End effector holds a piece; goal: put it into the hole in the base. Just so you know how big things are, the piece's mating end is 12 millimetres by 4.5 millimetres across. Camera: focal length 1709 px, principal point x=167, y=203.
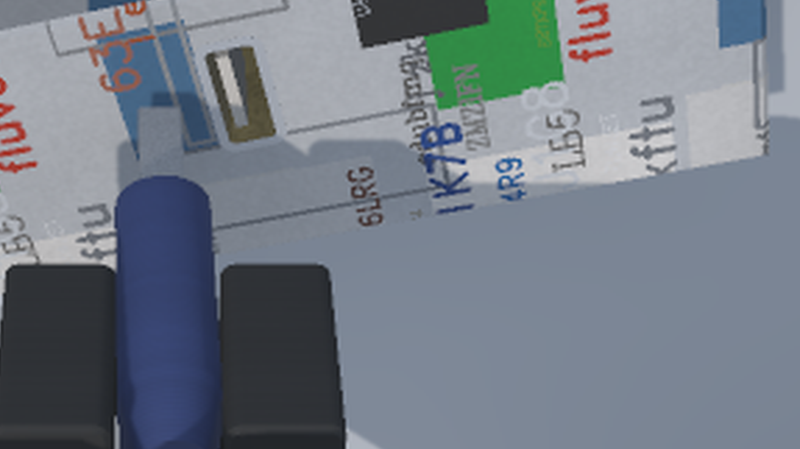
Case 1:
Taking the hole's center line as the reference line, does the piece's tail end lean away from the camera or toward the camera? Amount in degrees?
Away, 5 degrees
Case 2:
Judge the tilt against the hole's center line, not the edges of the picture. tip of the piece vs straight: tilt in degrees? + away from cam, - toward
-5°
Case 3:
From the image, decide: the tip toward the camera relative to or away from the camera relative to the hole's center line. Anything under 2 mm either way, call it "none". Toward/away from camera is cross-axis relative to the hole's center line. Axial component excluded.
Away
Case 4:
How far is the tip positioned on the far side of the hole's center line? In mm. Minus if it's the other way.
4
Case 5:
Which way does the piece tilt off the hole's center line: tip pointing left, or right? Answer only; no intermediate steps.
Left
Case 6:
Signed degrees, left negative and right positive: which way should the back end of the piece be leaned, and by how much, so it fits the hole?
-2°
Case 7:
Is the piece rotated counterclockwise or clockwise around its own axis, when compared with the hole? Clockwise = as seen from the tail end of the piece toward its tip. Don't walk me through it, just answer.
Clockwise
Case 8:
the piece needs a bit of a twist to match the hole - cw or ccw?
ccw
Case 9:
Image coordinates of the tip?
x=159, y=146
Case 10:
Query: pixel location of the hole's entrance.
x=241, y=95
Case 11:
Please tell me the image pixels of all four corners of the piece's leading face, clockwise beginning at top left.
x=137, y=105, x=181, y=104, x=180, y=184, x=139, y=185
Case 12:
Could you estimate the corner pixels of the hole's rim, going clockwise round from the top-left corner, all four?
x=203, y=53, x=252, y=43, x=277, y=135, x=230, y=144
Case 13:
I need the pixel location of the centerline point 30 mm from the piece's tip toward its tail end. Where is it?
x=167, y=371
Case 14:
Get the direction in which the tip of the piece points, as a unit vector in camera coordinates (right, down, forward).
[-0.03, -0.73, 0.68]
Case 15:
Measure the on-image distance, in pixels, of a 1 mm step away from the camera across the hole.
7.4
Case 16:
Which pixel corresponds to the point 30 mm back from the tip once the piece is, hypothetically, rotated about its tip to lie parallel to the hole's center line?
x=158, y=353
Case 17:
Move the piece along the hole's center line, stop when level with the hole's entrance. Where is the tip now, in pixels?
x=159, y=128
